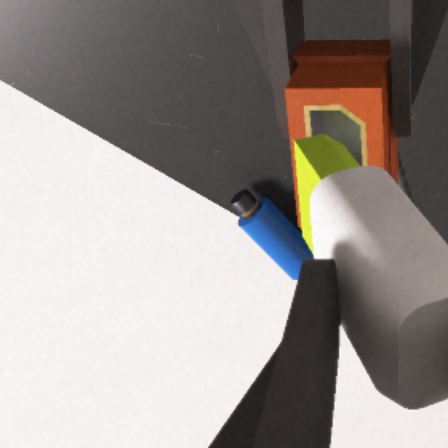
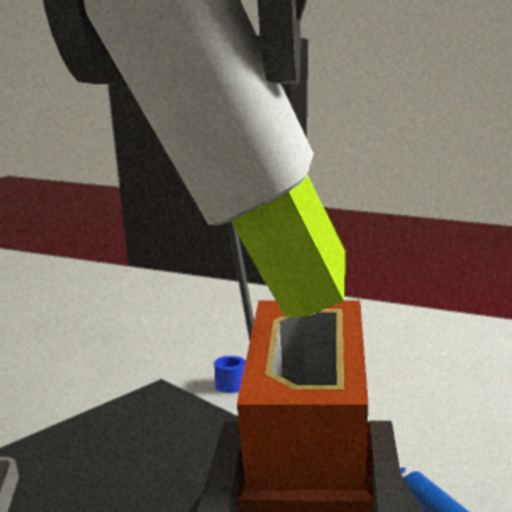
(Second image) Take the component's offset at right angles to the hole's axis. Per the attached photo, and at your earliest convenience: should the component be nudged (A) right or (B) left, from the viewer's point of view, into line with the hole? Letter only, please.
B
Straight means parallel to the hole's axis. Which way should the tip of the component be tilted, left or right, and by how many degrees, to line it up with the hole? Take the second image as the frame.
Left, 25 degrees
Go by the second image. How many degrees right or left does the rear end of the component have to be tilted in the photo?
25° right.
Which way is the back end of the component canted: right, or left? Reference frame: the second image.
It's canted left.
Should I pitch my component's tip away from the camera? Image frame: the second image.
Yes.
